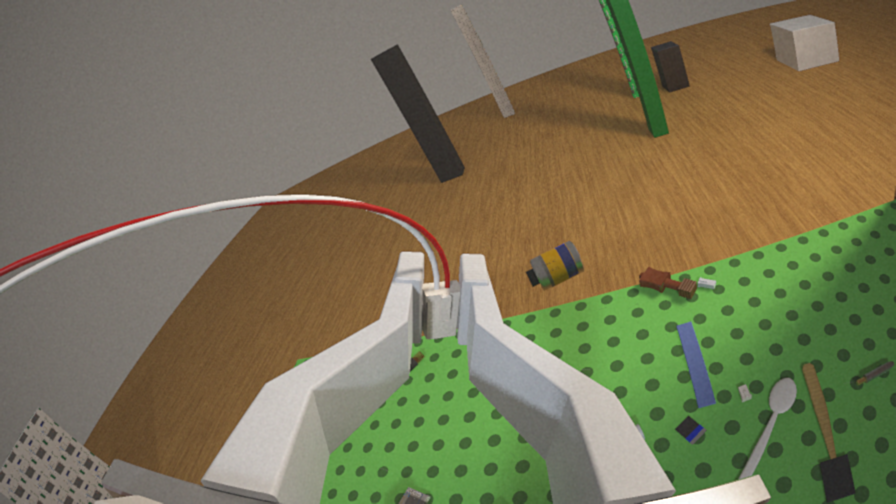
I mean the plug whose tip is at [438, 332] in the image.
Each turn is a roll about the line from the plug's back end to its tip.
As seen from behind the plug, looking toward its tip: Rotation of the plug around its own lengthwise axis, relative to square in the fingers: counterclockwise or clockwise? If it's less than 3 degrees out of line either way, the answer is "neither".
counterclockwise

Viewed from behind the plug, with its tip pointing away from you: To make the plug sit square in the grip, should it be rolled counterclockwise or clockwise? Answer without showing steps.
clockwise
